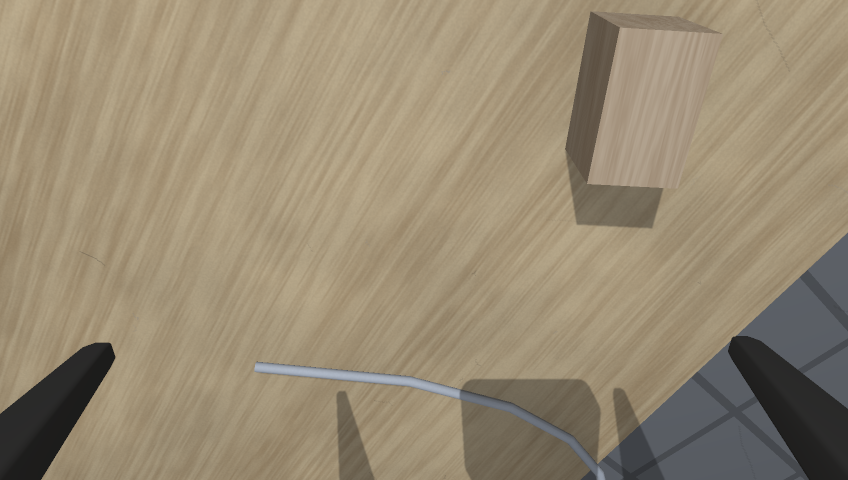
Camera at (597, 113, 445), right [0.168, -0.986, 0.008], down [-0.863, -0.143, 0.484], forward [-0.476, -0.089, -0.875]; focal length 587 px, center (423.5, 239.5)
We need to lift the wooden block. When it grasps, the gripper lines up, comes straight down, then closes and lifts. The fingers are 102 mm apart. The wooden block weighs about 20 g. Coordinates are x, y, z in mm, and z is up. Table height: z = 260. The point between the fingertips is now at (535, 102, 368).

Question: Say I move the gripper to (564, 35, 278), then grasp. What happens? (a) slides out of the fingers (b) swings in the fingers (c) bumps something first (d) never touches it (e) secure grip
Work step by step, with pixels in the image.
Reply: Open fingertips: (491, 100) and (844, 97)
Their height above the table: 18 mm
Way in: clear.
The fingers overlap it by 11 mm from their tips.
Width at the pads: 26 mm
Once gripped, the pads press on it head-on.
Weight: about 20 g
Center of mass: (633, 99), 1 mm horizontally from the middle of where it's gripped
The pads can hold that.
Answer: e

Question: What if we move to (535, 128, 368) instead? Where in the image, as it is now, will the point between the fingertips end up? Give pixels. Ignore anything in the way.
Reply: (267, 327)

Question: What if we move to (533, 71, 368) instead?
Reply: (602, 381)
